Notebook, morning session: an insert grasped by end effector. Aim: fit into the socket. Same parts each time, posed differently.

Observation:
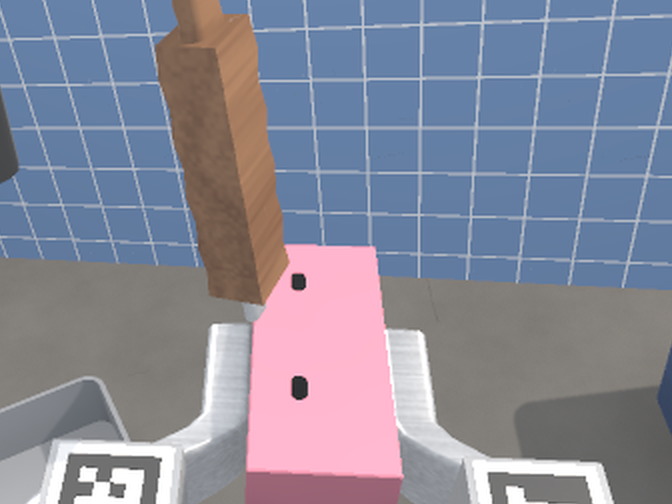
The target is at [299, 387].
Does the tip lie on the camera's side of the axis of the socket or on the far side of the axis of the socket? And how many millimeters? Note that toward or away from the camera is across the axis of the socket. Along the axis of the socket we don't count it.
0 mm
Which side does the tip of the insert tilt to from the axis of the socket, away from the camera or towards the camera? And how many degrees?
towards, 2°
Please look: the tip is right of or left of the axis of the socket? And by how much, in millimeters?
left, 6 mm
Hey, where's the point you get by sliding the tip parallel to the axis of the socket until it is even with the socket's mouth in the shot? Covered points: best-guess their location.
[254, 384]
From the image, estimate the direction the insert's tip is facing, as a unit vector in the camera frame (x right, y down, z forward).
[0.17, 0.76, 0.62]

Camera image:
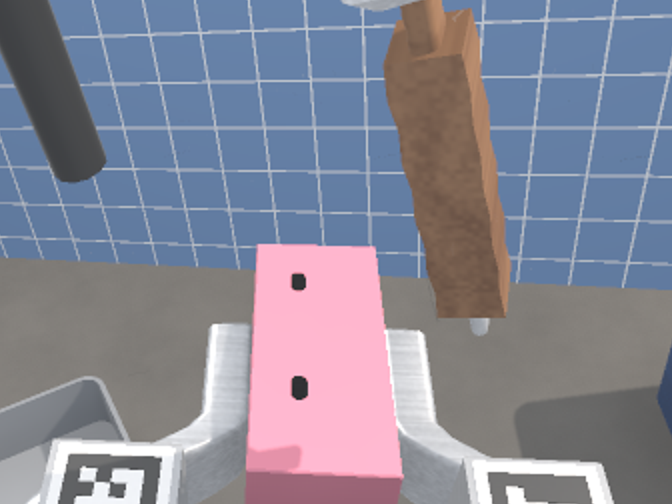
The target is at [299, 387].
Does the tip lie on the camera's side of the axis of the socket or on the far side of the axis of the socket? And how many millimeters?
camera's side, 1 mm
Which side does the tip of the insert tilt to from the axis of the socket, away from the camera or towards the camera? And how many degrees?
away, 5°
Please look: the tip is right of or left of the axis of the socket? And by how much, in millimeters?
right, 20 mm
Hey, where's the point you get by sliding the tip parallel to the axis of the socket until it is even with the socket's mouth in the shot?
[453, 423]
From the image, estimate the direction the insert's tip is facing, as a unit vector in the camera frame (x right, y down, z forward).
[0.33, 0.70, 0.63]

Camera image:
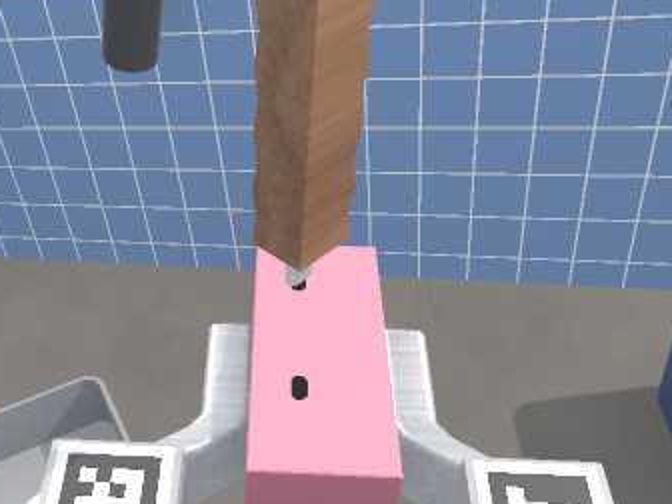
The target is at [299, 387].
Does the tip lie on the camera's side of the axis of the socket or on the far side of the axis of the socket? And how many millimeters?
camera's side, 3 mm
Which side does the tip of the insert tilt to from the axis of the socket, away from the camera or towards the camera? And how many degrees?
0°
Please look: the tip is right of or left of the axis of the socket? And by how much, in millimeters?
left, 1 mm
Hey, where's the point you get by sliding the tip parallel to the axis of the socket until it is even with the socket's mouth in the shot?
[290, 402]
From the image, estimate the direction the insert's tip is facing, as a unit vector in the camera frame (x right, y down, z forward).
[0.02, 0.75, 0.67]

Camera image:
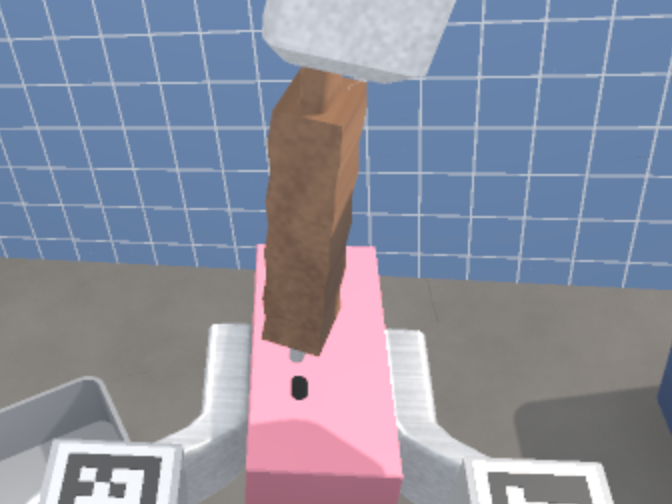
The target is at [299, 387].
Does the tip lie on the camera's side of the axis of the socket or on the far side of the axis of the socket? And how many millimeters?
camera's side, 3 mm
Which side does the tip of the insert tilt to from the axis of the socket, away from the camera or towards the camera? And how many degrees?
away, 4°
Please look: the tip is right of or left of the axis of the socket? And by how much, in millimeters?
0 mm
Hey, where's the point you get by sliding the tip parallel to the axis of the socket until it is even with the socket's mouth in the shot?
[295, 406]
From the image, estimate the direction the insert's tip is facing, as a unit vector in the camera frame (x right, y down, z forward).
[0.02, 0.69, 0.72]

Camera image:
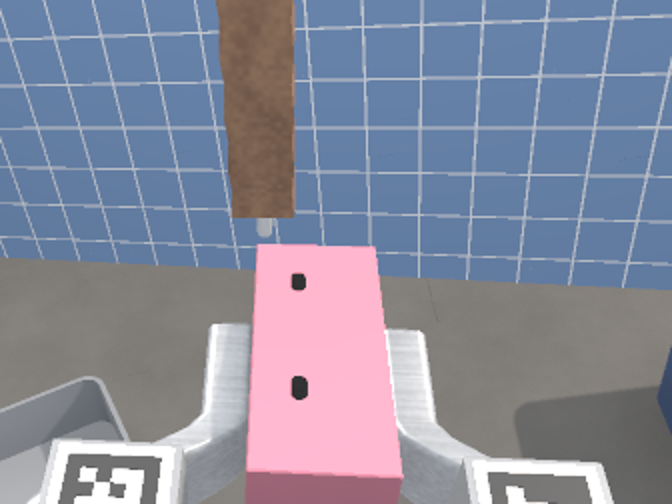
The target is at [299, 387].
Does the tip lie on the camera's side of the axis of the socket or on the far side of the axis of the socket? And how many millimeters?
far side, 5 mm
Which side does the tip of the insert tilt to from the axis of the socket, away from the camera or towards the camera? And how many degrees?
away, 7°
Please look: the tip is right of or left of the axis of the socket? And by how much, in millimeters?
left, 5 mm
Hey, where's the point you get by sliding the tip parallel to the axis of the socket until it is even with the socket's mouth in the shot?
[261, 358]
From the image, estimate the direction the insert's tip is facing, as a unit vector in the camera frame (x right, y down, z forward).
[0.07, 0.66, 0.74]

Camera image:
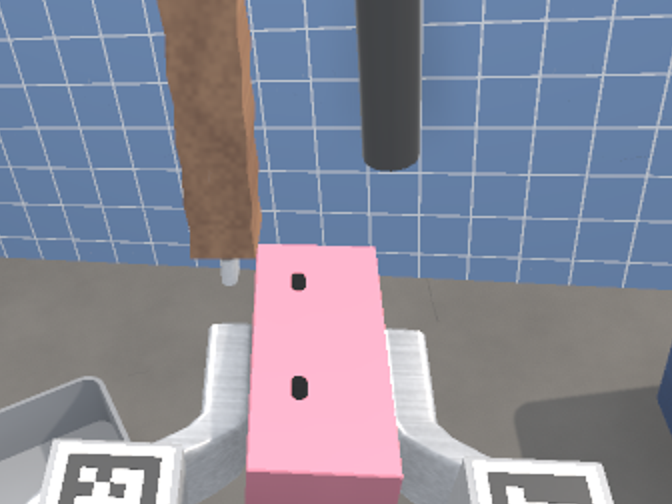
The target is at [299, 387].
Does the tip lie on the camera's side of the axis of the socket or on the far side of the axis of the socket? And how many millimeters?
camera's side, 3 mm
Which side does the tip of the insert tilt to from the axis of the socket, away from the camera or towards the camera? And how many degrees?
towards, 4°
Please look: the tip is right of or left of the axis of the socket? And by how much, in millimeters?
left, 9 mm
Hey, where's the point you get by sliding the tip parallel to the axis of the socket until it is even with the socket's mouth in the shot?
[231, 402]
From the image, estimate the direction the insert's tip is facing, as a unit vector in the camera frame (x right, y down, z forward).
[0.09, 0.80, 0.60]

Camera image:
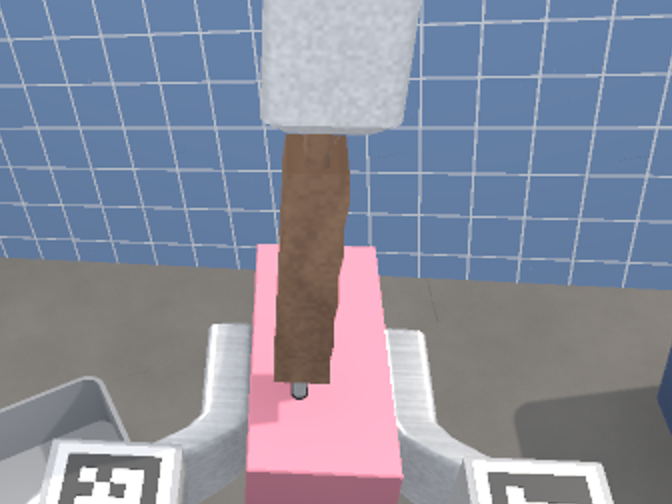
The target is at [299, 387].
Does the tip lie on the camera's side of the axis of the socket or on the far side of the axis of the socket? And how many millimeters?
0 mm
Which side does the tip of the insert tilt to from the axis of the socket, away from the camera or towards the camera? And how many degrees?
0°
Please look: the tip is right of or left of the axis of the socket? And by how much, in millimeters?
0 mm
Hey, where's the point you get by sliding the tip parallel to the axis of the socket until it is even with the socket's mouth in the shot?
[299, 387]
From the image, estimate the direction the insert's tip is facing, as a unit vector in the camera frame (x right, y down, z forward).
[0.02, 0.75, 0.67]

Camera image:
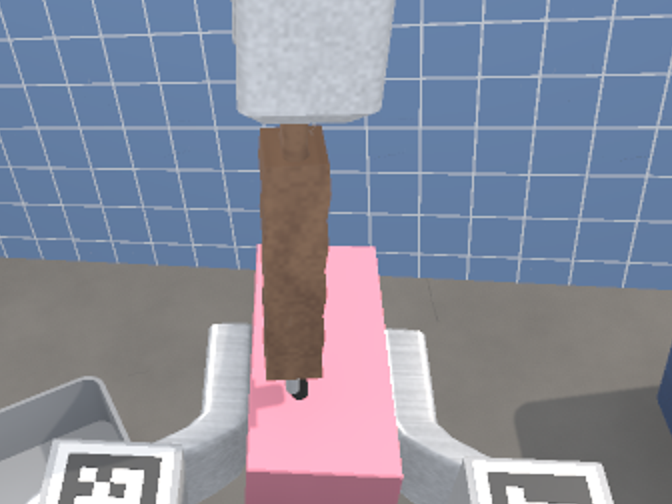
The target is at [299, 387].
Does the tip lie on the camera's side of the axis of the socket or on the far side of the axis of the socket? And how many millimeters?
camera's side, 1 mm
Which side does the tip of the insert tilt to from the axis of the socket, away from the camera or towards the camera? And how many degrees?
0°
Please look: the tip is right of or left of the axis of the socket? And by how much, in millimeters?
left, 1 mm
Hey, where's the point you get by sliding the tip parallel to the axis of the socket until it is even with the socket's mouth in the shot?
[291, 391]
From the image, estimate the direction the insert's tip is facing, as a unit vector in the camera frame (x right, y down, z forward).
[0.06, 0.75, 0.66]
